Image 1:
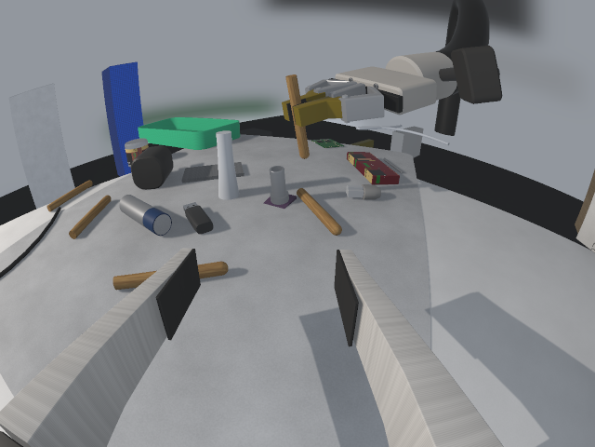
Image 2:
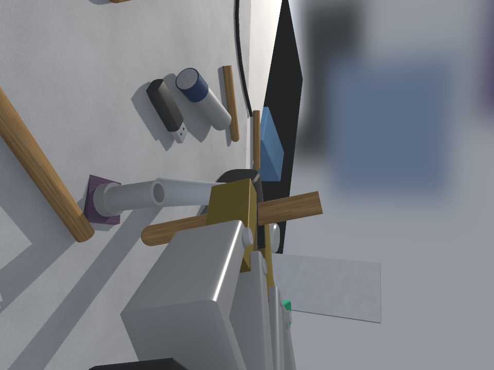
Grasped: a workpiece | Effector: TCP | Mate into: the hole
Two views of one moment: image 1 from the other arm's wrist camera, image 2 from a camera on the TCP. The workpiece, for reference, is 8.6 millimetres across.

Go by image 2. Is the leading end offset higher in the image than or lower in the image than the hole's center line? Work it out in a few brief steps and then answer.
Leading end at (142, 237), hole at (158, 193)
Gap along the axis ≈ 2.9 mm
Pushed straight in, it lands at (136, 237)
Its miss has a component of 41.9 px down in the image
Scale that way ≈ 2.22 px/mm
Offset = 41.9 / 2.22 = 18.9 mm
Answer: Lower

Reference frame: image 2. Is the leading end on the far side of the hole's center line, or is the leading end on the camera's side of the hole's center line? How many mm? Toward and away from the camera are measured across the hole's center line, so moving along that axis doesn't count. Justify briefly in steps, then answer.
Image 2: leading end at (142, 237), hole at (158, 193)
Image 1: leading end at (305, 158), hole at (276, 168)
Let g be the gap along the axis, d the offset away from image 2's camera, and s the offset downward in image 2
s ≈ 18.9 mm
In image 2 it looks -8.9 mm out along the axis: 0.84 g + 0.54 d - 0.04 s = -8.9
In image 1 it looks 25.7 mm across the axis (right is positive): -0.92 d + 0.4 s = 25.7
Solving: g = 3.0 mm, d = -19.7 mm
Answer: Camera's side, 19.7 mm

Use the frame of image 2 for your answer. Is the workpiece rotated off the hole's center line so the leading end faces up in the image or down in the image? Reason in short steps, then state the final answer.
Leading end at (142, 237)
50 mm back along its center line: (257, 214)
If it were straight, that would be at (257, 227)
The difference has a component of 11.8 px up in the image
At about 2.66 px/mm, that's 11.8 / 2.66 = 4.4 mm
Its tail end leans asin(4.4 / 50) = 5° that way, so its leading end points down in the image
Answer: Down

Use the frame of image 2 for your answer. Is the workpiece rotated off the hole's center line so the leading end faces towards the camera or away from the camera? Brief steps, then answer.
Leading end at (142, 237)
50 mm back along its center line: (257, 214)
If it were straight, that would be at (257, 227)
The difference has a component of 3.0 px away from the camera
At about 0.74 px/mm, that's 3.0 / 0.74 = 4.1 mm
Its tail end leans asin(4.1 / 50) = 5° that way, so its leading end points towards the camera
Answer: Towards
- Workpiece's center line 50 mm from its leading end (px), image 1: (296, 104)
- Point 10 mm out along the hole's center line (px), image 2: (177, 190)
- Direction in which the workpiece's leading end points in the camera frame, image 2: [-0.96, 0.21, 0.21]
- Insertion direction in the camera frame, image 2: [-0.95, 0.13, 0.29]
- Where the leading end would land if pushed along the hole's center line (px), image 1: (305, 161)
